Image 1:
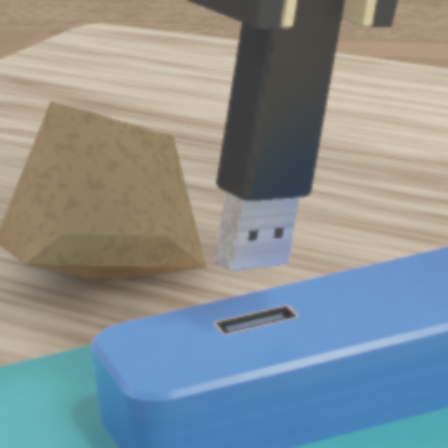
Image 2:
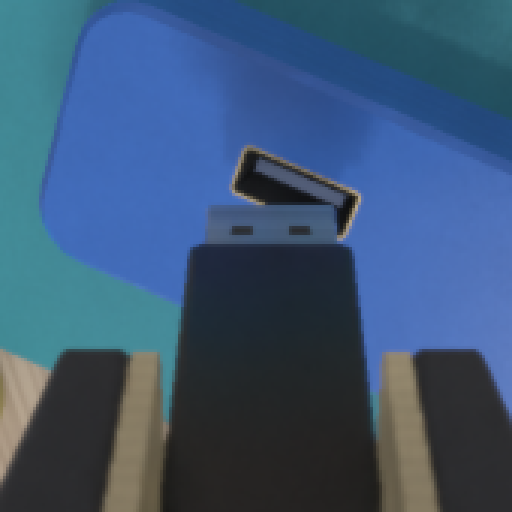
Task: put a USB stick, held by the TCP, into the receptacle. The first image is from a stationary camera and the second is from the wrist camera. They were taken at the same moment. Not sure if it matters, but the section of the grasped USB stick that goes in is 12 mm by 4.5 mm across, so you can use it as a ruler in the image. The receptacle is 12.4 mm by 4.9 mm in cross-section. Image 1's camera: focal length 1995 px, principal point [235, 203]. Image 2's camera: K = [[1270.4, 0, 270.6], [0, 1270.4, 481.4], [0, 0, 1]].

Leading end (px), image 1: [251, 263]
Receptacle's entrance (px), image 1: [256, 319]
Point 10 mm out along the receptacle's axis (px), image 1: [250, 263]
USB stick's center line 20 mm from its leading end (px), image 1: [271, 143]
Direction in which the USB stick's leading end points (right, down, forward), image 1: [-0.15, 0.95, 0.28]
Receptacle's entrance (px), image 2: [295, 192]
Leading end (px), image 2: [271, 226]
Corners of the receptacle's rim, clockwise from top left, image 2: [247, 146], [359, 195], [342, 237], [232, 189]
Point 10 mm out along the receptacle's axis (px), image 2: [270, 225]
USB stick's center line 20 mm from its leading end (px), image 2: [271, 329]
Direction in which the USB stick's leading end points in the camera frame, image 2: [0.00, -0.59, 0.81]
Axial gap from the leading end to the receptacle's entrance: 10.0 mm
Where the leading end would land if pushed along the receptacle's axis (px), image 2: [295, 193]
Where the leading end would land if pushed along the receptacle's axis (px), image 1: [256, 320]
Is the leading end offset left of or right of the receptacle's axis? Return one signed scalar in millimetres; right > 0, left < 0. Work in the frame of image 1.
+0.1
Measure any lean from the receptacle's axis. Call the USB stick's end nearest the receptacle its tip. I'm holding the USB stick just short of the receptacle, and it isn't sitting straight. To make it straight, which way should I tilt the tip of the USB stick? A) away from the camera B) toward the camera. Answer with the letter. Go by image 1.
A
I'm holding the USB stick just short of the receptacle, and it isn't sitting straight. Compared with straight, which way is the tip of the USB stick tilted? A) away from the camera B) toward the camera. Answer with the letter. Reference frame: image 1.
B
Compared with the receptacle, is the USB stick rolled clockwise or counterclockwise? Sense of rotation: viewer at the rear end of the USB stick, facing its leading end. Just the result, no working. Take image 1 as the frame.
Counterclockwise
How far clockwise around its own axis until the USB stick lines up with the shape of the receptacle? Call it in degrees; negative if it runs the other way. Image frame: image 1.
+19
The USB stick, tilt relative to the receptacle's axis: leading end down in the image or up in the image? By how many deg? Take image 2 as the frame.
5° up
